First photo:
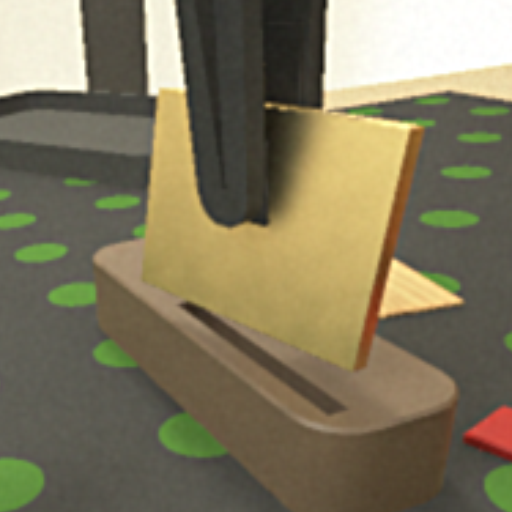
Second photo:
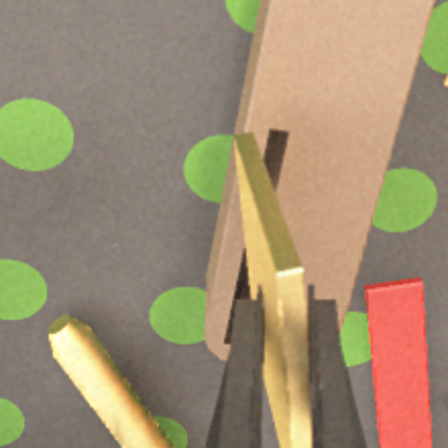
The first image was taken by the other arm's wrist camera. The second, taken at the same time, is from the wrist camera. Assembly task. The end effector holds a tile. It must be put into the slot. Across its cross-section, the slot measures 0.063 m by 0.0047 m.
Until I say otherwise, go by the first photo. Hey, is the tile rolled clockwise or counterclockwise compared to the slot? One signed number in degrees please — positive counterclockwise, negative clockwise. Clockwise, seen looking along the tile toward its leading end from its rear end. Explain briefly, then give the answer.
Across its leading end, its midline runs from (147, 280) to (359, 370)
Matched to the slot, that would run from (176, 276) to (326, 377)
So it's rolled about 15° counterclockwise
Answer: 15
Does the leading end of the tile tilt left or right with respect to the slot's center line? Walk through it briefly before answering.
Leading end at (240, 319)
30 mm back along its center line: (262, 176)
If it were straight, that would be at (241, 179)
The difference has a component of 20.7 px right
At about 5.15 px/mm, that's 20.7 / 5.15 = 4.0 mm
Its rear end leans asin(4.0 / 30) = 8° that way, so its leading end points left
Answer: left
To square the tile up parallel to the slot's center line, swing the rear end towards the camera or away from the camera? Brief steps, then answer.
Leading end at (240, 319)
30 mm back along its center line: (262, 176)
If it were straight, that would be at (241, 179)
The difference has a component of 3.2 px away from the camera
At about 1.29 px/mm, that's 3.2 / 1.29 = 2.5 mm
Its rear end leans asin(2.5 / 30) = 5° that way, so its leading end points towards the camera
Answer: towards
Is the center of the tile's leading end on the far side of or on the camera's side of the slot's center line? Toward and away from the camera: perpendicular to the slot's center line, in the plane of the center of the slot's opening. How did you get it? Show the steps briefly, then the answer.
The first photo: leading end at (240, 319), slot at (250, 349)
The second photo: leading end at (254, 248), slot at (254, 243)
Let g be the gap along the axis, d the offset away from the first photo's camera, and s the offset to the right in the first photo
s ≈ -2.3 mm
In the first photo it looks 6.4 mm out along the axis: 0.9 g + 0.44 d = 6.4
In the second photo it looks 1.0 mm out along the axis: 0.61 g - 0.57 d + 0.55 s = 1.0
Solving: g = 5.9 mm, d = 2.4 mm
Answer: far side
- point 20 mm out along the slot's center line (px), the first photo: (252, 260)
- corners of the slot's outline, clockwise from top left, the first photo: (176, 304), (193, 300), (349, 409), (328, 415)
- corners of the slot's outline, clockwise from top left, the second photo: (269, 128), (289, 131), (241, 345), (223, 343)
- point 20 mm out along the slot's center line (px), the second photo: (257, 303)
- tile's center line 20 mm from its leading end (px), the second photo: (273, 312)
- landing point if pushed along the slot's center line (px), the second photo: (254, 232)
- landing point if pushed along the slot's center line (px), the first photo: (239, 344)
